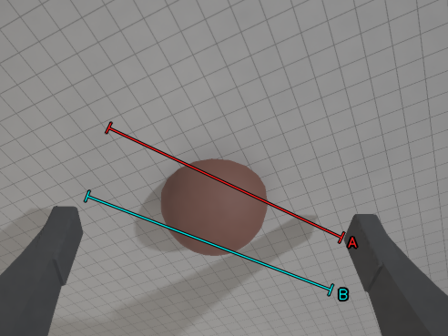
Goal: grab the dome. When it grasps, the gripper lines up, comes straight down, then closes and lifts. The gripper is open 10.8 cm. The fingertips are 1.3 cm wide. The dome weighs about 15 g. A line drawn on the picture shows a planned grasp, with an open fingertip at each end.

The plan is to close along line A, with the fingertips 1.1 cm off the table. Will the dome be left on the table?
Yes.
